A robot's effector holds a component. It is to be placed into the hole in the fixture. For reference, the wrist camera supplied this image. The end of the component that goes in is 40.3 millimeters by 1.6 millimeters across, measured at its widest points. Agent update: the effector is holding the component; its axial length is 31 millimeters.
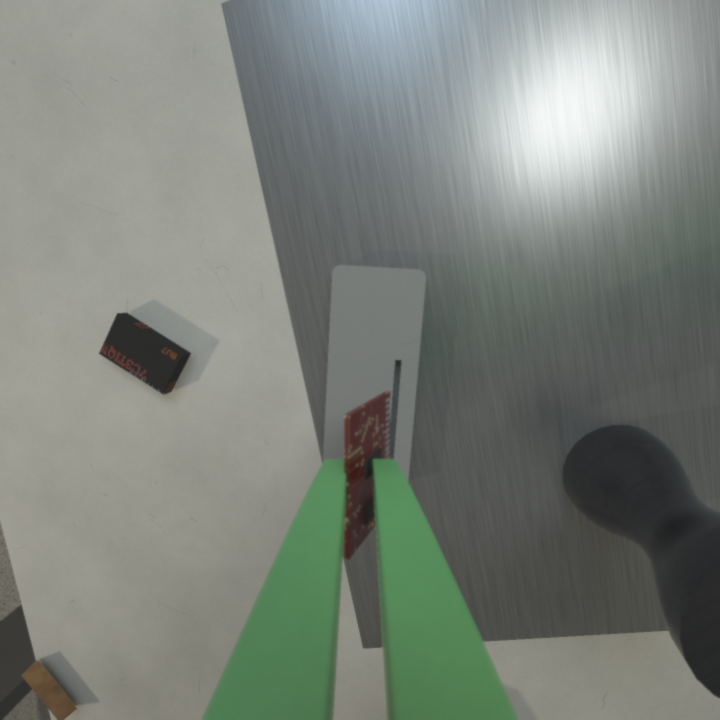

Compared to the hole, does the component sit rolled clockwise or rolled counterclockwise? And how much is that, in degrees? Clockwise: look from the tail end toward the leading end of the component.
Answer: Counterclockwise, 4°
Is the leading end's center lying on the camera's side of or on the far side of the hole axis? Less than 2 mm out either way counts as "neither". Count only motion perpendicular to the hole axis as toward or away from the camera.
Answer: Far side
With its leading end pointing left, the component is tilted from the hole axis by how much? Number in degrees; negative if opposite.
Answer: -16
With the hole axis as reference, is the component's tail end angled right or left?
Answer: Left
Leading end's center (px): [387, 450]
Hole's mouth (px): [394, 411]
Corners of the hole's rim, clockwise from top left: [395, 359], [401, 360], [393, 460], [387, 459]
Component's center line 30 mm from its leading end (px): [348, 487]
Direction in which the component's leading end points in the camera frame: [0.41, -0.13, 0.90]
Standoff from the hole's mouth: 30 mm
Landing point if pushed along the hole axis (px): [392, 422]
